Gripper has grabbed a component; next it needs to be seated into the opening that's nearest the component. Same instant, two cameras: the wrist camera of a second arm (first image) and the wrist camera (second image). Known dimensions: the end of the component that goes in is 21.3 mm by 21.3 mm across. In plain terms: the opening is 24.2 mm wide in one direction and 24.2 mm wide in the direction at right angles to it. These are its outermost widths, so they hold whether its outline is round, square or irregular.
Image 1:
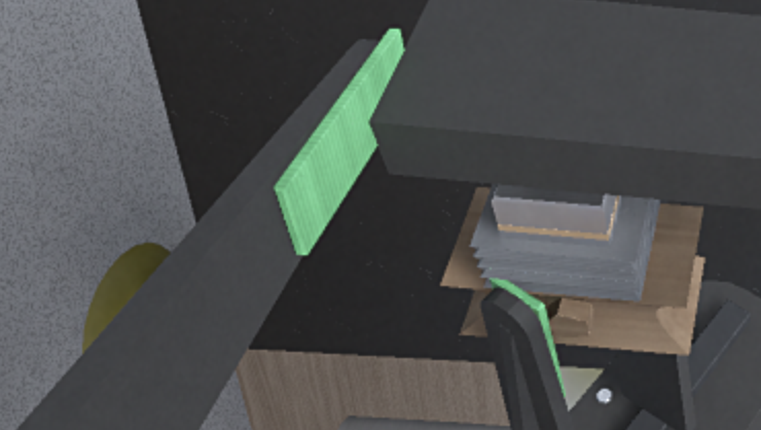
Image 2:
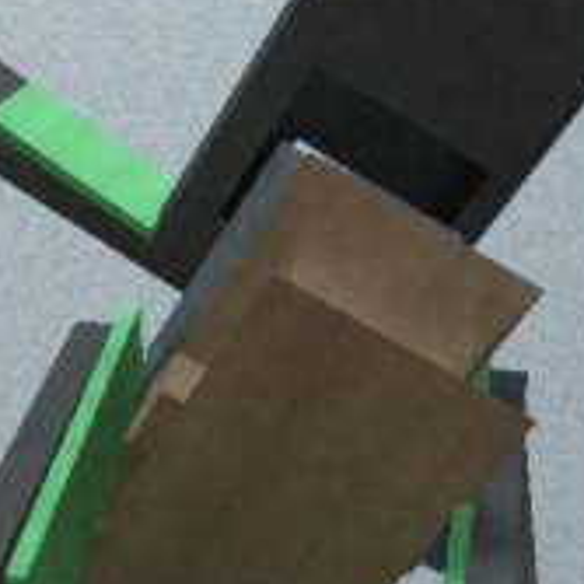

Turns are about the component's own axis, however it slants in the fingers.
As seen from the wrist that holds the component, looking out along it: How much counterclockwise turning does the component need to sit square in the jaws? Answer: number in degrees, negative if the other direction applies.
28

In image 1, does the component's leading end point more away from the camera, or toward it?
toward

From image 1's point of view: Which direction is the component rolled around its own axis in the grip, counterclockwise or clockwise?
counterclockwise

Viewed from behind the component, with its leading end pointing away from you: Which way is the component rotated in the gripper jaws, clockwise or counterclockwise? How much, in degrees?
clockwise, 28 degrees

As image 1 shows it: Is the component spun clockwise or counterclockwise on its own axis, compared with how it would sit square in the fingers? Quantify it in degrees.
counterclockwise, 28 degrees
